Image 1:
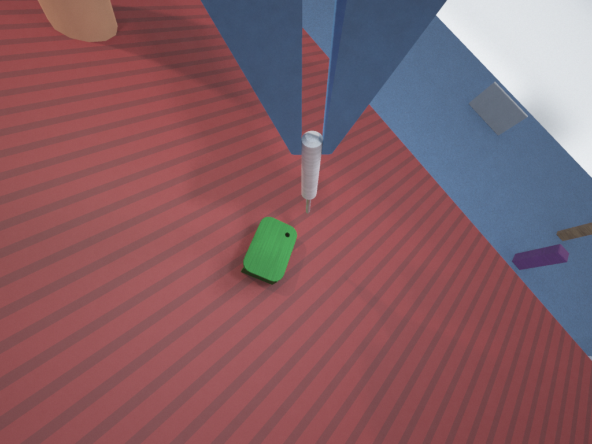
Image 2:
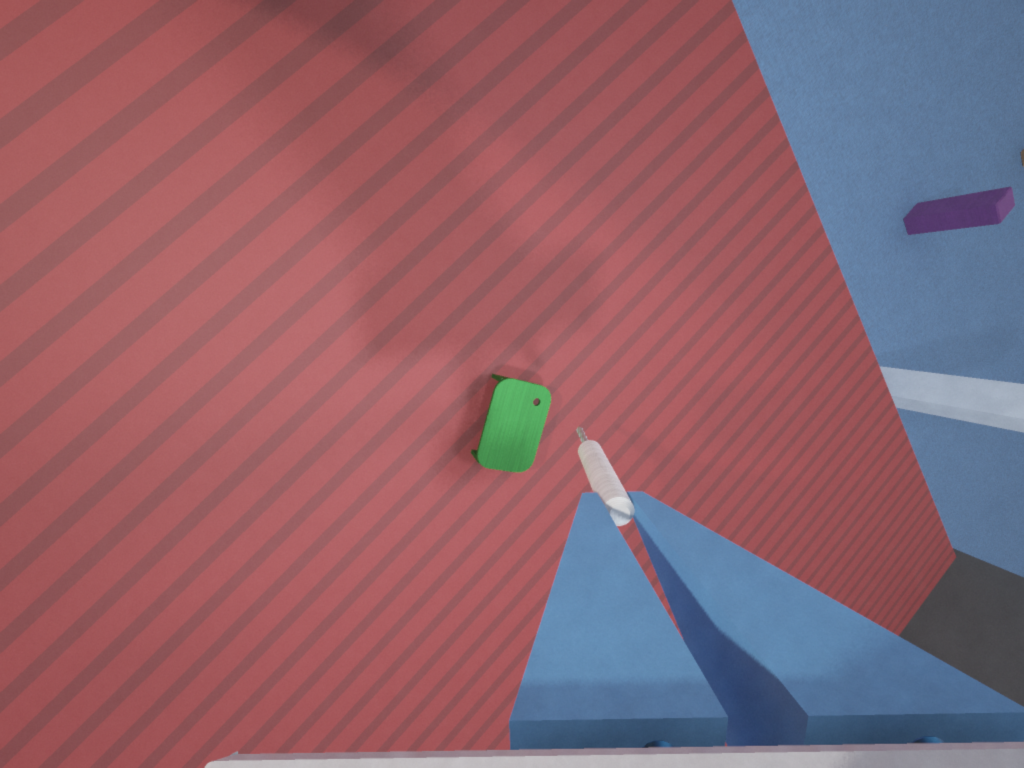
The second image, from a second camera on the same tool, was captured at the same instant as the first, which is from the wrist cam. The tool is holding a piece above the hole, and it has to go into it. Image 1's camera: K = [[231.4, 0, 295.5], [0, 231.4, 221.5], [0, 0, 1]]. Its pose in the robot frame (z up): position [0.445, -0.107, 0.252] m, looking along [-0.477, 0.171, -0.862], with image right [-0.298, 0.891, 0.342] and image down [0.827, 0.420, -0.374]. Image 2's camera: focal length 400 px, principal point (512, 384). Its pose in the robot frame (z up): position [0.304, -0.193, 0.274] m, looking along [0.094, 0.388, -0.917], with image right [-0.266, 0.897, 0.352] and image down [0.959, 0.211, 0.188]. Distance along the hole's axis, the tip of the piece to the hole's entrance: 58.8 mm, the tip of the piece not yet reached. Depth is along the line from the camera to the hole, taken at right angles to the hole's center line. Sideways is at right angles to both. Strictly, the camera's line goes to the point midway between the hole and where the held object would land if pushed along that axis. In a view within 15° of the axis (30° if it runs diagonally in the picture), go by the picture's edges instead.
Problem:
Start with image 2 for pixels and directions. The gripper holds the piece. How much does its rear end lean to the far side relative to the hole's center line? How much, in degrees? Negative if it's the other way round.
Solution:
-18
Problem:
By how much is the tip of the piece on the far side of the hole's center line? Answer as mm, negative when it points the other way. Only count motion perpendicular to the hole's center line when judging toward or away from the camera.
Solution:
0
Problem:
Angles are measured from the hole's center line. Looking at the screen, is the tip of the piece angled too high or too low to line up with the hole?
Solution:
Too high
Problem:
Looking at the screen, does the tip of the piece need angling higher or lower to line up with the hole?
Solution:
Lower
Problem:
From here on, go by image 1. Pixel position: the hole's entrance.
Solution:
(287, 234)
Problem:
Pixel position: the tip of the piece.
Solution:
(307, 213)
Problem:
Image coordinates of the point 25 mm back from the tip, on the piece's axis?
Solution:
(308, 200)
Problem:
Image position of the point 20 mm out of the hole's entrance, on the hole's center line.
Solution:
(293, 228)
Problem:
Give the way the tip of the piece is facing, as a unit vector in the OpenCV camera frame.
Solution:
[0.02, 0.39, 0.92]
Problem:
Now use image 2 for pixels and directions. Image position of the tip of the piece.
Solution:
(578, 426)
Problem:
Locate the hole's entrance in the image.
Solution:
(536, 402)
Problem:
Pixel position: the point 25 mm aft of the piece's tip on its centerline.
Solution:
(585, 442)
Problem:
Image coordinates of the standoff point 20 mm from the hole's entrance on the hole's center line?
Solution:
(549, 409)
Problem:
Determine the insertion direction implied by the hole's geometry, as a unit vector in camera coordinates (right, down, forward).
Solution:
[-0.35, -0.19, 0.92]
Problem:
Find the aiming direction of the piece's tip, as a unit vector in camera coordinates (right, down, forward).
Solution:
[0.01, -0.22, 0.98]
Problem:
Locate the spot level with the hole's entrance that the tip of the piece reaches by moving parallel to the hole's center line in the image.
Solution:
(536, 403)
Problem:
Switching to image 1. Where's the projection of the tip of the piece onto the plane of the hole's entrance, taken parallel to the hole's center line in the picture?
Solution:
(287, 235)
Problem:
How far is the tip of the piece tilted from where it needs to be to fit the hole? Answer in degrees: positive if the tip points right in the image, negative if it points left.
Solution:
+21°
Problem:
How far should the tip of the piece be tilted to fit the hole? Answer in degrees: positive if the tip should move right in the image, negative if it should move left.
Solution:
-21°
